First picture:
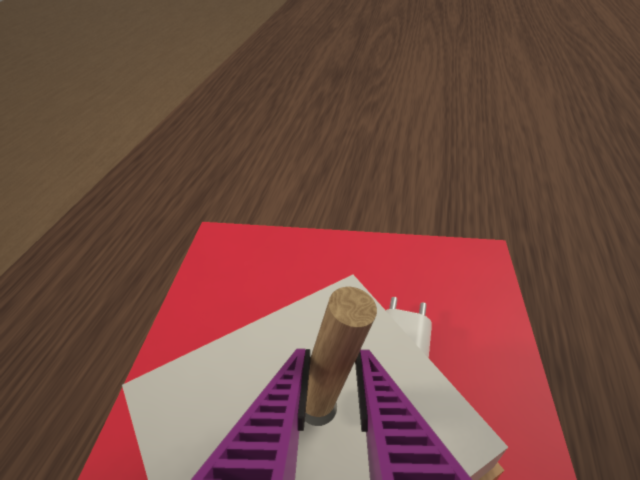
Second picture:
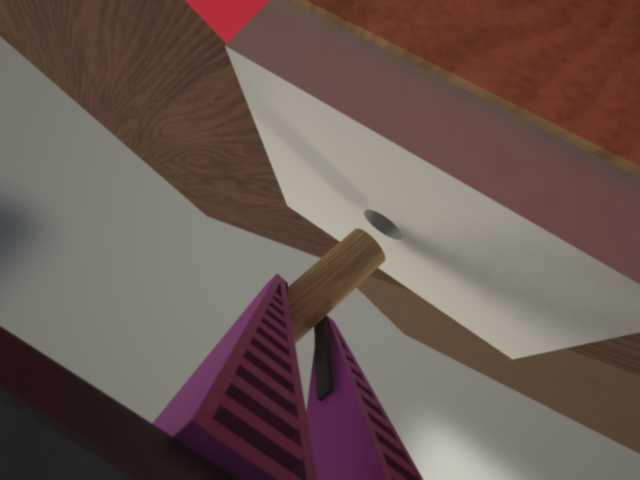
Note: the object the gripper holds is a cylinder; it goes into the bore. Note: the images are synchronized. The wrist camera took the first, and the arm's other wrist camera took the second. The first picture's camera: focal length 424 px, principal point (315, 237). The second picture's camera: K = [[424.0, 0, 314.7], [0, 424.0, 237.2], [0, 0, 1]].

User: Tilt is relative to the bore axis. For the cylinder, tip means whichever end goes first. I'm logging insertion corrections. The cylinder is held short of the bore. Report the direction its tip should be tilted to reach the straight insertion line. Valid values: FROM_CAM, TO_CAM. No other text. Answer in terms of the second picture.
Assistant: TO_CAM
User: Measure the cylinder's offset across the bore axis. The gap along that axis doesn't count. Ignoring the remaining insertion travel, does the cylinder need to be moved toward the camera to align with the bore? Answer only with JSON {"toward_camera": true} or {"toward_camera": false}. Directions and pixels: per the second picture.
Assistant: {"toward_camera": false}
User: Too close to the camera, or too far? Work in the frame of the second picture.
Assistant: Too close.
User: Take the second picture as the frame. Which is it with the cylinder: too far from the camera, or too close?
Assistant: Too close to the camera, 0.6 mm.
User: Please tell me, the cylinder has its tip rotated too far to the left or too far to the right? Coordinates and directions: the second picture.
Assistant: Too far to the right.
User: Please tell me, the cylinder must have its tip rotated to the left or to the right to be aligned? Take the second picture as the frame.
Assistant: To the left.
